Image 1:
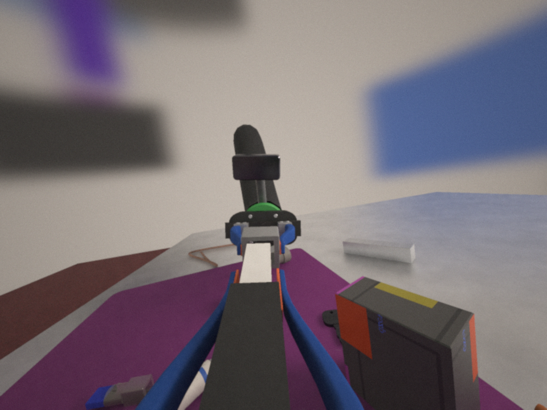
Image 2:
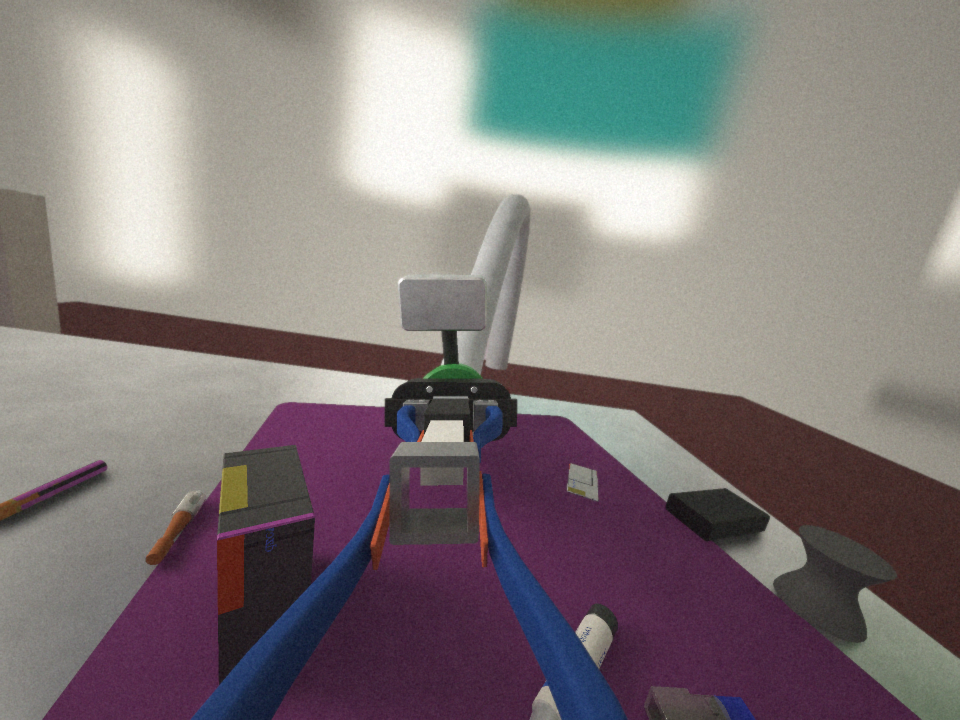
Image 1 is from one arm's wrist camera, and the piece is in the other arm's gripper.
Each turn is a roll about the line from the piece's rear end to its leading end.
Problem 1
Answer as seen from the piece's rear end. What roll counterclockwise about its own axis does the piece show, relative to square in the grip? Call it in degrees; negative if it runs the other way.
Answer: 0.0
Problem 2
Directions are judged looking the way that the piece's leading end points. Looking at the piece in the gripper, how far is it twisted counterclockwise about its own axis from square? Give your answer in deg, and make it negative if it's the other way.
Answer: 0.0
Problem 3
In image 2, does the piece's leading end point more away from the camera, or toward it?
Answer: Away
